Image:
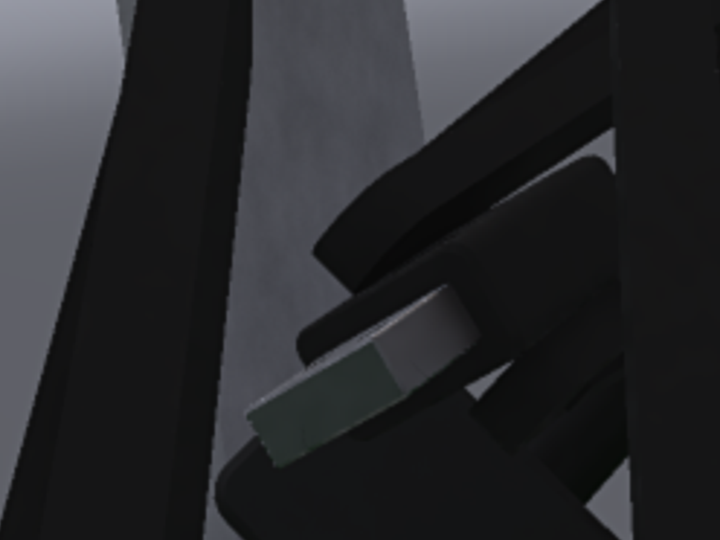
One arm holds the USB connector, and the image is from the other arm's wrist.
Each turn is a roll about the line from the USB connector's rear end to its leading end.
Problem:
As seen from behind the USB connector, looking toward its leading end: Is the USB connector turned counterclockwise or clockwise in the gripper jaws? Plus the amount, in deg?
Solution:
15.9° counterclockwise
